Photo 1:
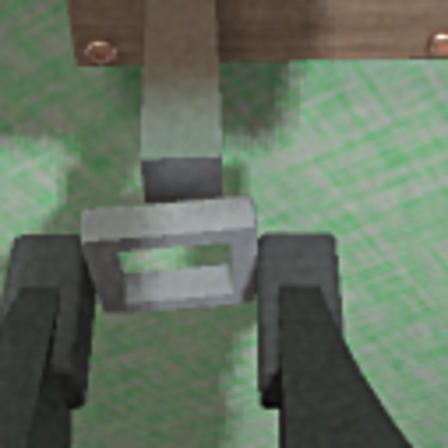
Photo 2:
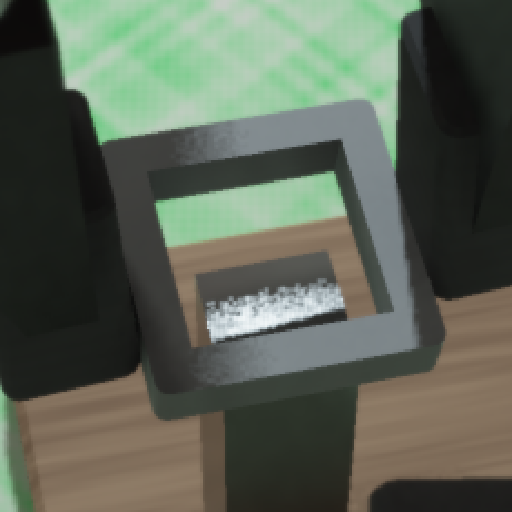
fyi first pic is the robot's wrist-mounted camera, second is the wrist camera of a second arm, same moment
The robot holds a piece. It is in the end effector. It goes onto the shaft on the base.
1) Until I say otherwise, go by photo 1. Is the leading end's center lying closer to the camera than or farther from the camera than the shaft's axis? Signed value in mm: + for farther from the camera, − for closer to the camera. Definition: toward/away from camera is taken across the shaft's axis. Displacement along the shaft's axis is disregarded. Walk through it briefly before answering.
Photo 1: leading end at [172, 243], shaft at [182, 183]
Photo 2: leading end at [263, 271], shaft at [276, 317]
Let g be the gap along the axis, d the offset away from photo 1's camera, and s the offset to the right in photo 1
s ≈ -1.4 mm
In photo 1 it looks 7.7 mm out along the axis: 0.77 g + 0.64 d = 7.7
In photo 2 it looks 3.3 mm out along the axis: 0.55 g - 0.82 d + 0.17 s = 3.3
Solving: g = 8.7 mm, d = 1.5 mm
Answer: 1.5
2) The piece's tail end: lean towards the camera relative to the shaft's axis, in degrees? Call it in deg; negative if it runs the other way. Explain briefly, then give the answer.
Leading end at [172, 243]
10 mm back along its center line: [177, 313]
If it were straight, that would be at [172, 309]
The difference has a component of 4.6 px farther from the camera
At about 4.13 px/mm, that's 4.6 / 4.13 = 1.1 mm
Its tail end leans asin(1.1 / 10) = 6° that way, so its leading end points closer to the camera
Answer: -6
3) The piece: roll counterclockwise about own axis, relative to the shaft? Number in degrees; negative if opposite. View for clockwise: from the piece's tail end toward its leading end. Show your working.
Across its leading end, its midline runs from [92, 250] to [253, 236]
Matched to the shaft, that would run from [92, 249] to [253, 237]
So it's rolled about 1° counterclockwise
Answer: 1
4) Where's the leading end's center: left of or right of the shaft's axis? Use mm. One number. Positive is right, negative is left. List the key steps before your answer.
Leading end at [172, 243], shaft at [182, 183]
Gap along the axis ≈ 8.7 mm
Pushed straight on, it lands at [172, 191]
Its miss has a component of 10.2 px left
Scale that way ≈ 7.45 px/mm
Offset = 10.2 / 7.45 = 1.4 mm
Answer: -1.4
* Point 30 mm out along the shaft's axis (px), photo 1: [185, 386]
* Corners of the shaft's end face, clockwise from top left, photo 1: [139, 159], [222, 156], [223, 206], [146, 209]
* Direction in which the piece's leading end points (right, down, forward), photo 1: [-0.09, -0.83, 0.55]
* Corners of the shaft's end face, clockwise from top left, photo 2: [194, 274], [327, 249], [361, 361], [223, 387]
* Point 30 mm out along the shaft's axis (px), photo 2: [282, 61]
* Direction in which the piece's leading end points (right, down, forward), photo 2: [-0.06, 0.46, 0.89]
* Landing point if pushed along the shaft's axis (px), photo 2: [262, 336]
